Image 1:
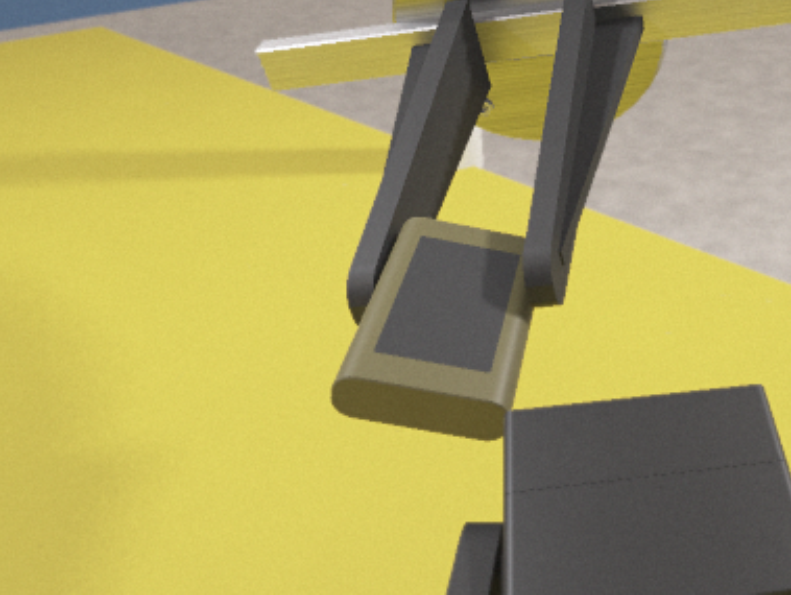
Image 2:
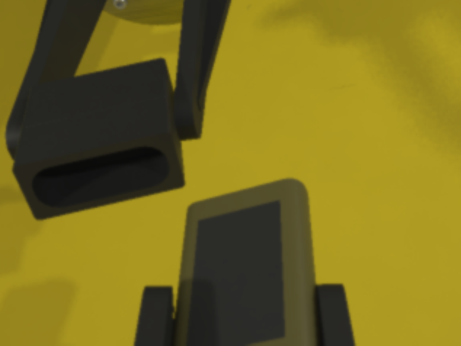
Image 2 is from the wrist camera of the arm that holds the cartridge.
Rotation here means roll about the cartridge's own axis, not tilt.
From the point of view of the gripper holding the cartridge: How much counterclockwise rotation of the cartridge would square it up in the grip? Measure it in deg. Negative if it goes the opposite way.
-21
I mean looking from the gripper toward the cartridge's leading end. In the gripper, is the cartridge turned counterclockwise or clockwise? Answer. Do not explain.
counterclockwise
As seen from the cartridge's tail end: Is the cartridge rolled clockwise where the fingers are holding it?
no
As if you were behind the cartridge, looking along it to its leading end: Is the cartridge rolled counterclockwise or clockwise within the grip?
counterclockwise
